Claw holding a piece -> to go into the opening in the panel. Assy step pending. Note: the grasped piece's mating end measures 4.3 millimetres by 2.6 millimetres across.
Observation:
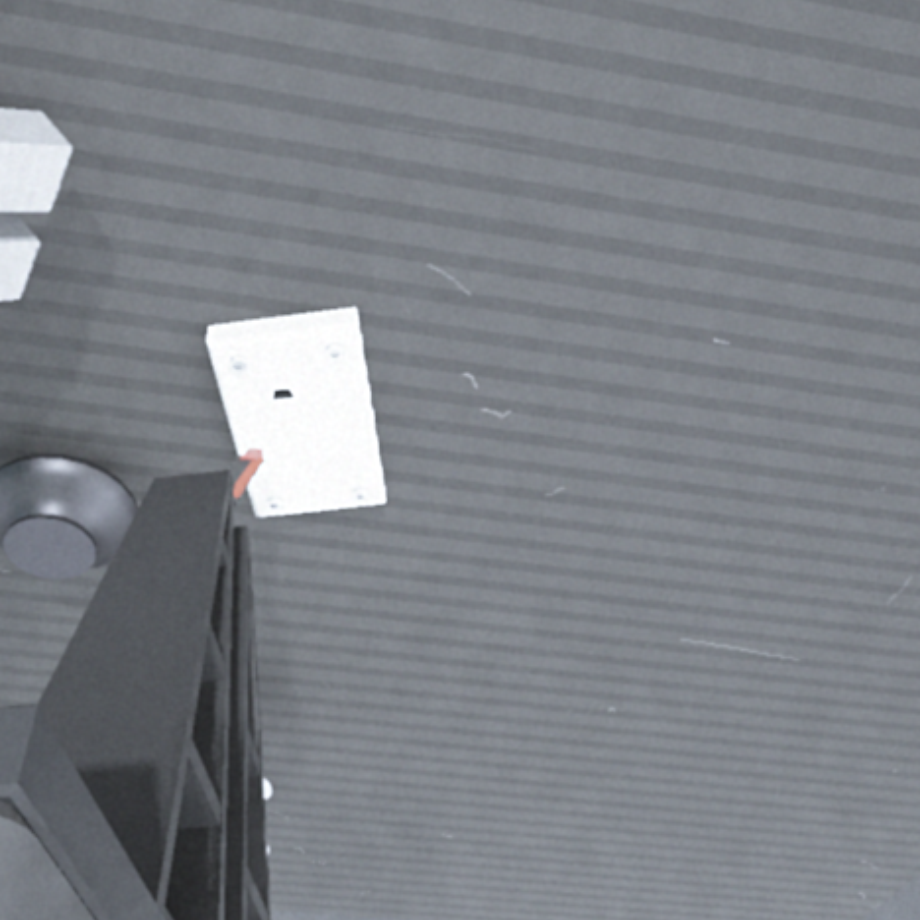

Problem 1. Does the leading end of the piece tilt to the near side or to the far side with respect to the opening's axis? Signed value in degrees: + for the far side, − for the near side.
+26
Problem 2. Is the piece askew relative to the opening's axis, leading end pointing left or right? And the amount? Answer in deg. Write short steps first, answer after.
Leading end at (255, 453)
10 mm back along its center line: (245, 467)
If it were straight, that would be at (252, 486)
The difference has a component of 8.6 px left
At about 4.93 px/mm, that's 8.6 / 4.93 = 1.7 mm
Its tail end leans asin(1.7 / 10) = 10° that way, so its leading end points right
Answer: right, 10°
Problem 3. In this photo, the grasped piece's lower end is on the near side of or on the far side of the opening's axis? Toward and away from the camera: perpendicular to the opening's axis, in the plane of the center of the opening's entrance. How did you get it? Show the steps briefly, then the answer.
Leading end at (255, 453), opening at (282, 394)
Gap along the axis ≈ 9.3 mm
Pushed straight in, it lands at (257, 423)
Its miss has a component of 31.3 px to the far side
Scale that way ≈ 3.49 px/mm
Offset = 31.3 / 3.49 = 9.0 mm
Answer: far side
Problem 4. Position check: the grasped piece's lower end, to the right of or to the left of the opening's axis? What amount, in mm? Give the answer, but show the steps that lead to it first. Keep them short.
Leading end at (255, 453), opening at (282, 394)
Gap along the axis ≈ 9.3 mm
Pushed straight in, it lands at (257, 423)
Its miss has a component of 23.5 px left
Scale that way ≈ 4.6 px/mm
Offset = 23.5 / 4.6 = 5.1 mm
Answer: left, 5.1 mm
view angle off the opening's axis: 40°
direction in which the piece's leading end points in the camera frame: [0.13, -0.19, 0.97]
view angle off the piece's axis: 20°
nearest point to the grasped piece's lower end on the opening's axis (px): (281, 422)
